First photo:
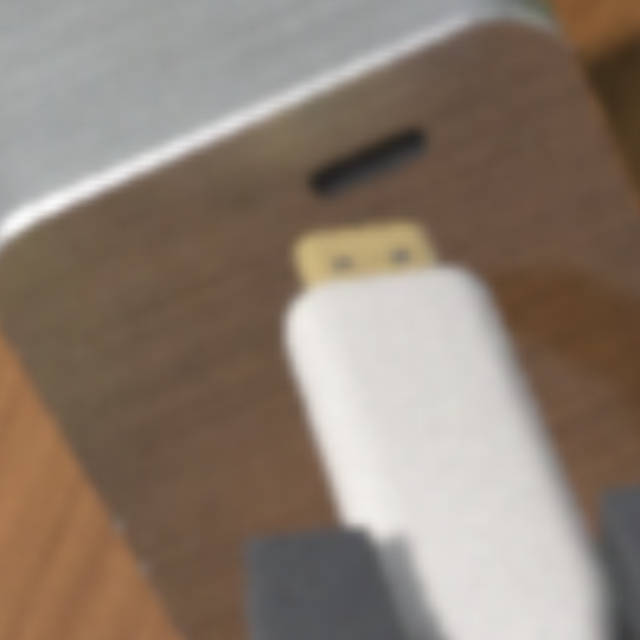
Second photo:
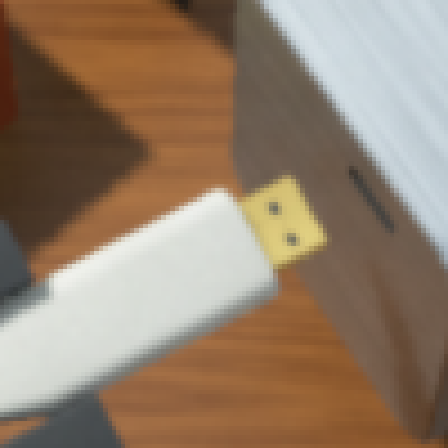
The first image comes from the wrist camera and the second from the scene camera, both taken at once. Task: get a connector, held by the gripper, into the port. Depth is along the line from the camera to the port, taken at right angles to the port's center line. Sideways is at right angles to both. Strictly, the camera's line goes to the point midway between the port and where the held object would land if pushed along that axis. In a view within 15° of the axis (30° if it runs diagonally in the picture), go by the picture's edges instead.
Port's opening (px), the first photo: [368, 163]
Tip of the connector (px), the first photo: [359, 243]
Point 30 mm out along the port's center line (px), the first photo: [497, 489]
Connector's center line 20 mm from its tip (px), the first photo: [441, 464]
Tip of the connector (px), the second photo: [308, 211]
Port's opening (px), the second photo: [371, 200]
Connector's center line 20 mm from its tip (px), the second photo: [138, 300]
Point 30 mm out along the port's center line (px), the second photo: [115, 336]
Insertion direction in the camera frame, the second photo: [0.87, -0.44, 0.20]
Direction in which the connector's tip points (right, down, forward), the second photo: [0.87, -0.44, 0.20]
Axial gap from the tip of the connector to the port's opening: 6.0 mm
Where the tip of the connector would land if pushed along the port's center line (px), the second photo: [358, 184]
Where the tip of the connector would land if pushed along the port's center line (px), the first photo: [337, 185]
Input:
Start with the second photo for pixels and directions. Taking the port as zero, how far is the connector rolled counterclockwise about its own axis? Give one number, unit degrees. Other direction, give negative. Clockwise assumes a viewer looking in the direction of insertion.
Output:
-20.3
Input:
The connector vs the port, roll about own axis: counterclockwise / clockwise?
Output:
Clockwise
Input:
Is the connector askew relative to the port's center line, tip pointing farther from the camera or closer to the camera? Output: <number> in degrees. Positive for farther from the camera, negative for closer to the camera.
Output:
0.0
